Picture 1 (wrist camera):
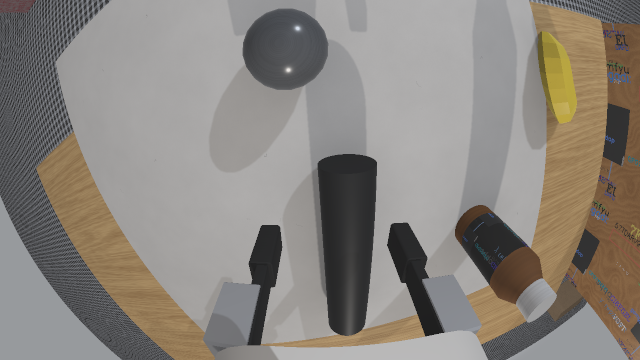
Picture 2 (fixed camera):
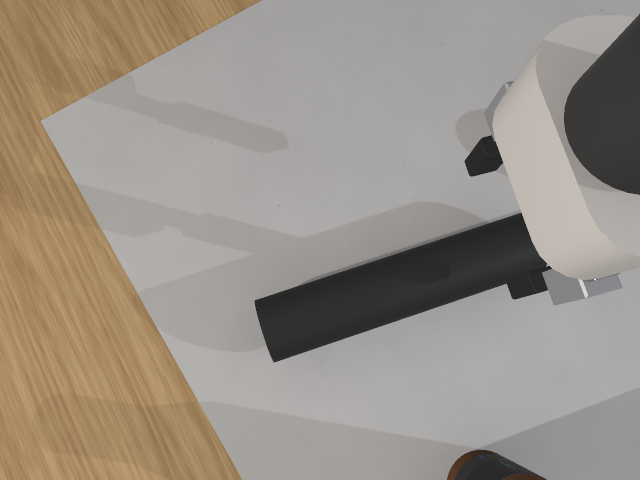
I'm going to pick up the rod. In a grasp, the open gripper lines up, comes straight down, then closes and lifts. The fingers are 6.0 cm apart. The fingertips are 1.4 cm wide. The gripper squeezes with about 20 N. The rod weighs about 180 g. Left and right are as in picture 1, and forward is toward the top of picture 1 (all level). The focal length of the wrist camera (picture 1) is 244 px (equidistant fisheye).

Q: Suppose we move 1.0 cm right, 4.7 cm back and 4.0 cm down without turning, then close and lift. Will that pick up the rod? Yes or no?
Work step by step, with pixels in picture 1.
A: Open fingertips: (305, 254) and (380, 252)
Their height above the table: 1.9 cm
Way in: clear.
The fingers overlap it by 2.0 cm from their tips.
Width at the pads: 3.8 cm
Once gripped, the pads press on it head-on.
Weight: about 180 g
Center of mass: (348, 262), 0.9 cm horizontally from the middle of where it's gripped
The pads can hold that.
Answer: Yes

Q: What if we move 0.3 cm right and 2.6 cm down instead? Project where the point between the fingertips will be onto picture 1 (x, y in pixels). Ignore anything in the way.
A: (337, 212)

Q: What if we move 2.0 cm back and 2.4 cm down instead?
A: (332, 239)
